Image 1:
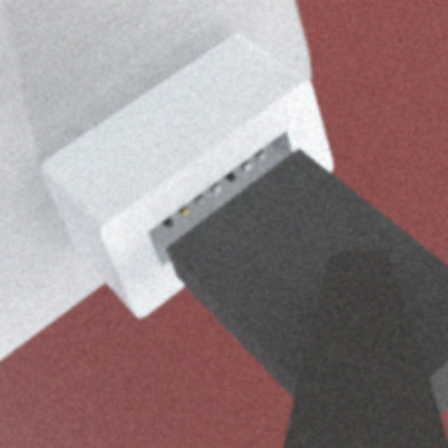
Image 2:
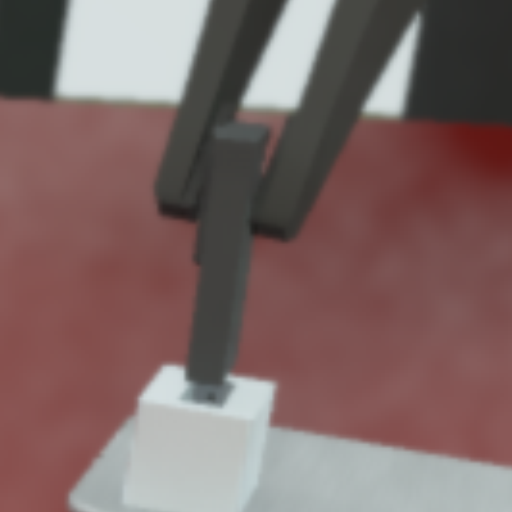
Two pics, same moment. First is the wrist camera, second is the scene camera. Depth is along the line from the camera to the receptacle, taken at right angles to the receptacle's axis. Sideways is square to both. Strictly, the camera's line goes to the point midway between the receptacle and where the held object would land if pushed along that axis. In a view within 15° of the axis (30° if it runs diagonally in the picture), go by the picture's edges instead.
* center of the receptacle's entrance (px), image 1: (225, 197)
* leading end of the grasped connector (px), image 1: (237, 209)
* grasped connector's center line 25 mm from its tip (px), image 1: (405, 361)
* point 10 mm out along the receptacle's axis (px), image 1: (284, 248)
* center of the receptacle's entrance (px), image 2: (208, 391)
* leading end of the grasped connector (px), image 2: (210, 373)
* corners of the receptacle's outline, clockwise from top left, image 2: (195, 376), (238, 383), (221, 407), (177, 400)
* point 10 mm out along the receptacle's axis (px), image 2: (223, 310)
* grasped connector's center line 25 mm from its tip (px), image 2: (239, 165)
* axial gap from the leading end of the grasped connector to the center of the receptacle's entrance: 2.2 mm
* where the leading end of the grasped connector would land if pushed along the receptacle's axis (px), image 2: (207, 391)
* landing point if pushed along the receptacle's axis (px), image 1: (225, 198)
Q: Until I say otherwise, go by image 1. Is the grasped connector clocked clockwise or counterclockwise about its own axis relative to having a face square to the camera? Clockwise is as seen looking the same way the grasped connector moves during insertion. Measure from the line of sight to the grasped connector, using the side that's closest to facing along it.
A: clockwise
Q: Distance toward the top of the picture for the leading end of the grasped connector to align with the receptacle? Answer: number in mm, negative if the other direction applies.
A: 0.1
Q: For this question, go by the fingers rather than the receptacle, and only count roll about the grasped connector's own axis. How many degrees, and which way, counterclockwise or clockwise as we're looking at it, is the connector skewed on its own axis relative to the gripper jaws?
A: 11 degrees counterclockwise
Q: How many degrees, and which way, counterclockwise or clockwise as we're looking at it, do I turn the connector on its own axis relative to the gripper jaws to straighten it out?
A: 11 degrees clockwise
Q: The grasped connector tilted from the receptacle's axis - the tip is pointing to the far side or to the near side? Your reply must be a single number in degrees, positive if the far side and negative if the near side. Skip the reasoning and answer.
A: -2
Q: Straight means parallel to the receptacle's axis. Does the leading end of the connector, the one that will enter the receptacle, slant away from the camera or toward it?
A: toward
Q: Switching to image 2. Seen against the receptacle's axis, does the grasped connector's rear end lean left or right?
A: left
